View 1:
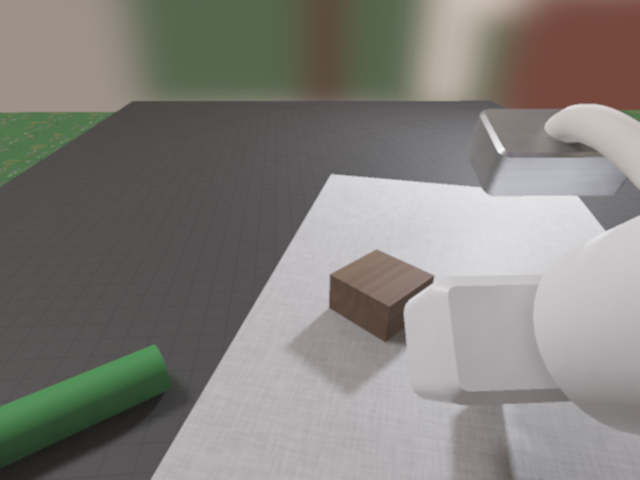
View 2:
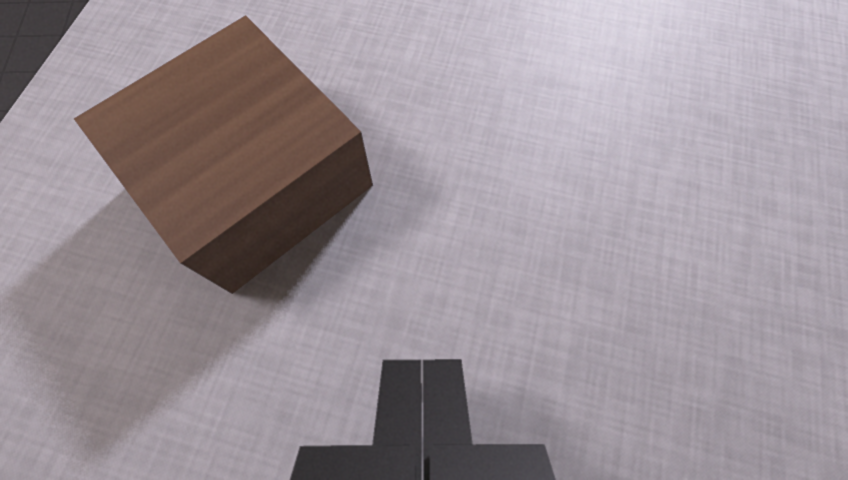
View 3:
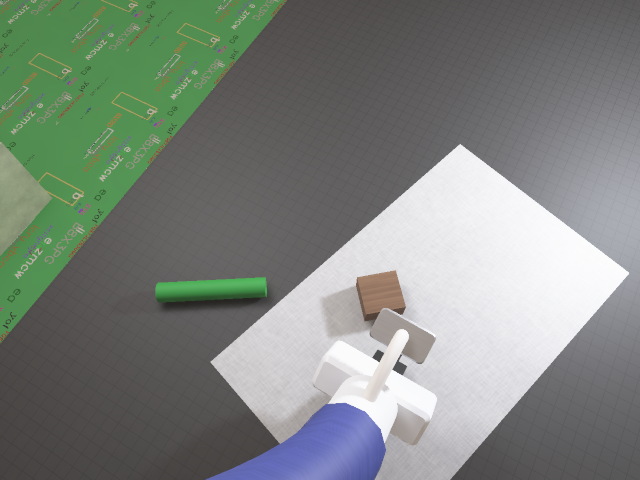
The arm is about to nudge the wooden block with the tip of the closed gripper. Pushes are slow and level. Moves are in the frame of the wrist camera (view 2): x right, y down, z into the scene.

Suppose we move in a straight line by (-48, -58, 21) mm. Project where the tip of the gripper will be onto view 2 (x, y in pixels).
(244, 158)

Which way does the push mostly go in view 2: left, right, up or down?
up

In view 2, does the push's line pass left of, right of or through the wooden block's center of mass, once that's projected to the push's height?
Through it

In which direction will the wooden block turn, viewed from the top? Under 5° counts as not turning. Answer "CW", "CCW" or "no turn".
no turn
